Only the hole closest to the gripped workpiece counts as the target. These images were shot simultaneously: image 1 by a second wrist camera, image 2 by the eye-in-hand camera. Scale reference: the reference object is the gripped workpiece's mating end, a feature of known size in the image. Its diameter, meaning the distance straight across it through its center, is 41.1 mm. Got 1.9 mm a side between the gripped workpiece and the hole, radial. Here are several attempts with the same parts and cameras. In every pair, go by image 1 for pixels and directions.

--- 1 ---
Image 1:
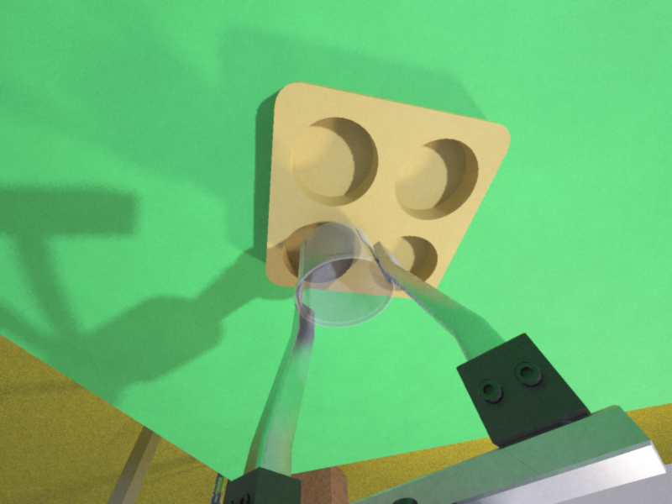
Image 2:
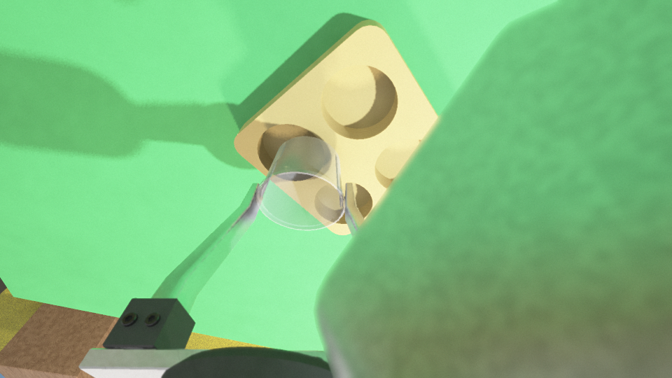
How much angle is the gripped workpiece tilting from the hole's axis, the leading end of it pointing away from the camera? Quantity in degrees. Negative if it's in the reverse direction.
-4.7
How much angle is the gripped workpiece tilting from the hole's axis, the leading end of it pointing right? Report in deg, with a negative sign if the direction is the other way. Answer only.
-4.2
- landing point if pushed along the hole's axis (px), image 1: [334, 245]

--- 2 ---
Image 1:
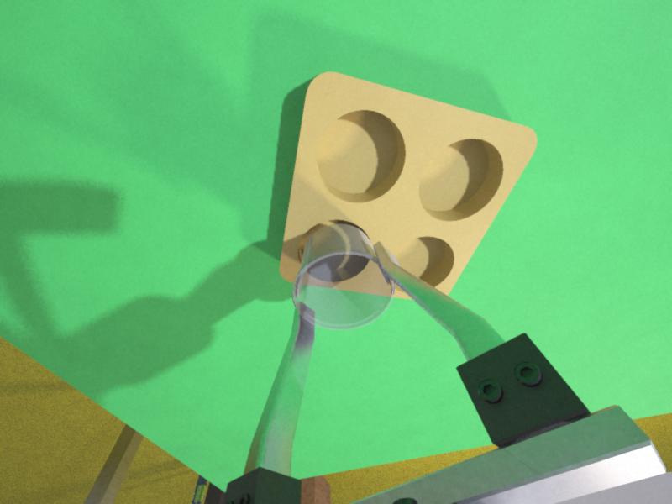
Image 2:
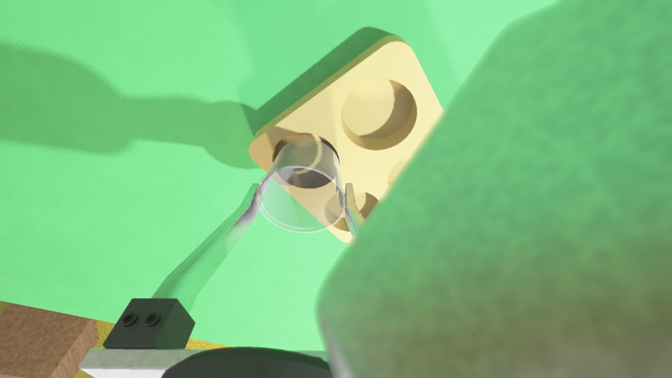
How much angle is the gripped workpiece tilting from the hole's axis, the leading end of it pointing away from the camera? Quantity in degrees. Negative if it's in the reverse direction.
0.2
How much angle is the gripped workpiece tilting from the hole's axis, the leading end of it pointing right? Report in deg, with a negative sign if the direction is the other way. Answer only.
0.2
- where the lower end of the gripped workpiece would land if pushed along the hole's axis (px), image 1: [337, 251]

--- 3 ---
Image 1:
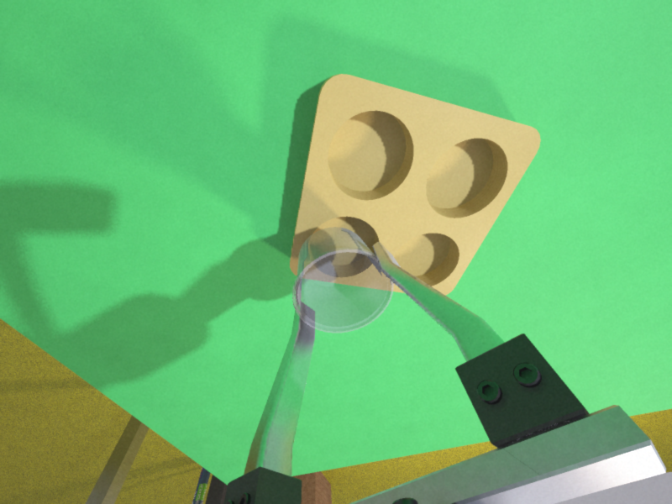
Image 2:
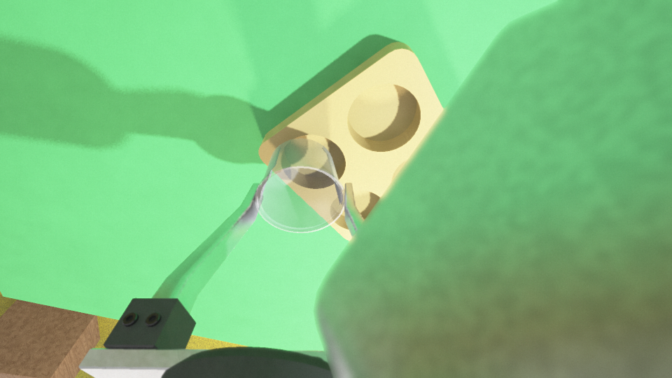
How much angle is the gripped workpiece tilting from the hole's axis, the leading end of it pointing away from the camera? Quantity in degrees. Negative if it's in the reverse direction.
3.6
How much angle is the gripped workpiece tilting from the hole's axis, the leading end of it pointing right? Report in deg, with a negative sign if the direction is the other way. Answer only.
-5.9
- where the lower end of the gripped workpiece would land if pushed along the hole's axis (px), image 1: [331, 250]

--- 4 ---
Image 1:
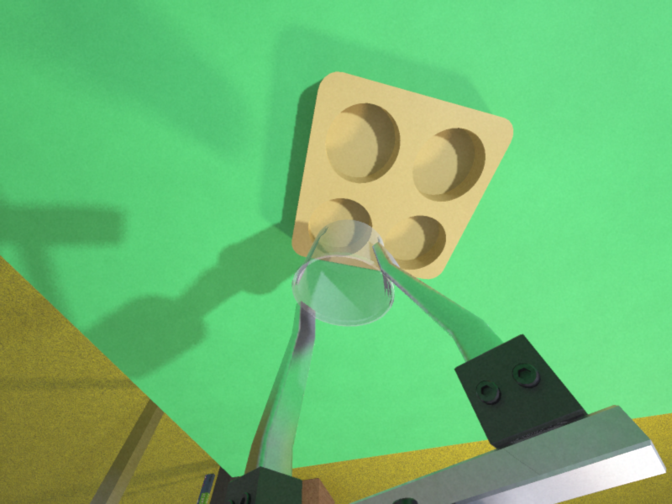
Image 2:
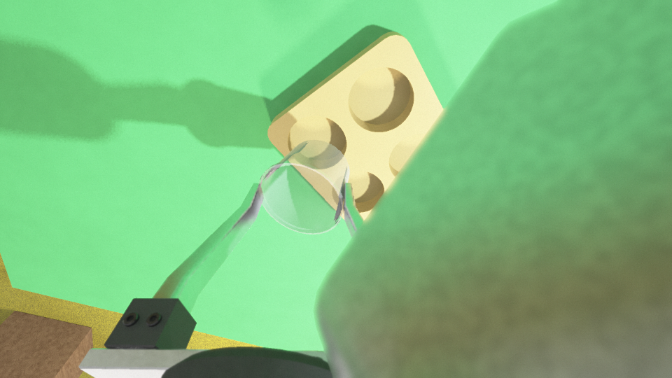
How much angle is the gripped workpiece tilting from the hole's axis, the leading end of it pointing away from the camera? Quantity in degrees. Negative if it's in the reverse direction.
-7.3
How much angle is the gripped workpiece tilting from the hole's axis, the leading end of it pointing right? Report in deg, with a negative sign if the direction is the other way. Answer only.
10.1
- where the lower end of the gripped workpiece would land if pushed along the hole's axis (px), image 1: [345, 225]

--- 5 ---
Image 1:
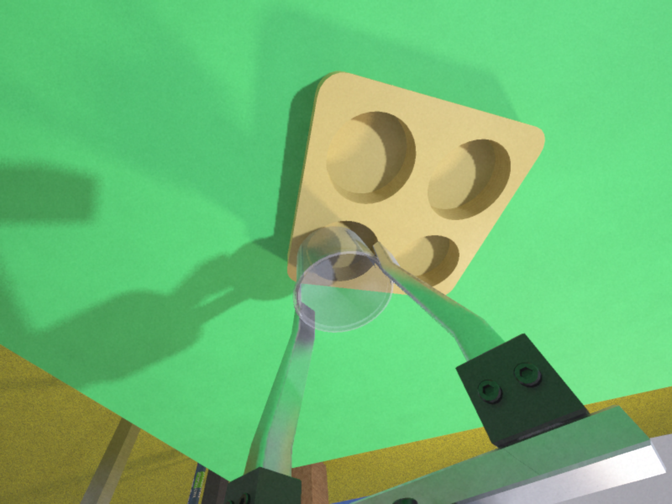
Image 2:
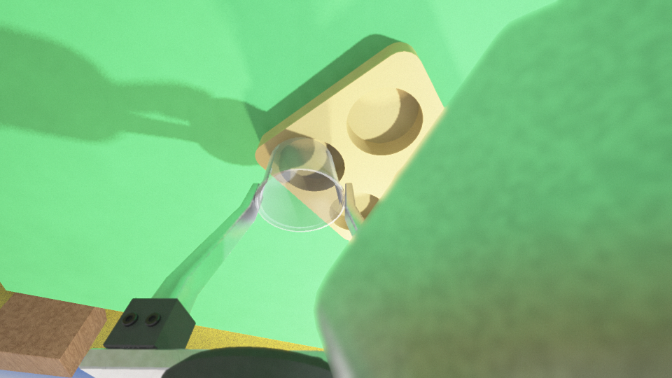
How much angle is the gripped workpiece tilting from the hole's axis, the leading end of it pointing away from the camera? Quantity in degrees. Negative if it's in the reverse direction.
3.7
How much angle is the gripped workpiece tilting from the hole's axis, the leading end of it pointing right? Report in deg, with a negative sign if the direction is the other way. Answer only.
-5.5
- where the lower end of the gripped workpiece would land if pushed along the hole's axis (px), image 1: [330, 254]
